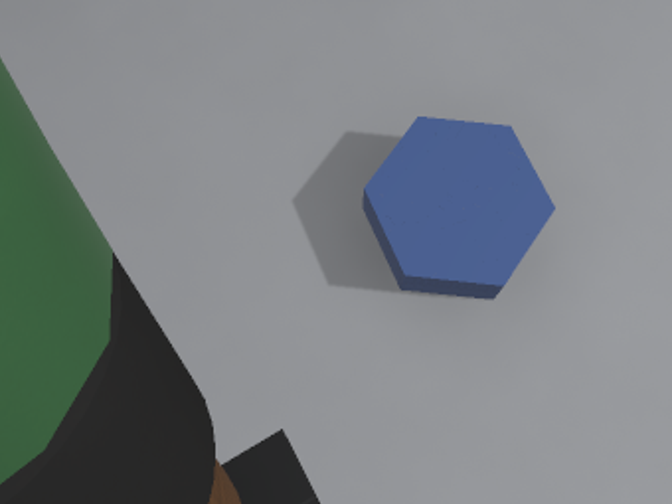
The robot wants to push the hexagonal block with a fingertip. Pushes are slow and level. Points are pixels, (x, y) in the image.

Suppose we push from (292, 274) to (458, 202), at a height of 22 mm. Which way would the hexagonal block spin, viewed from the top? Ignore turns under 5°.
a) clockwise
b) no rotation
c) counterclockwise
b
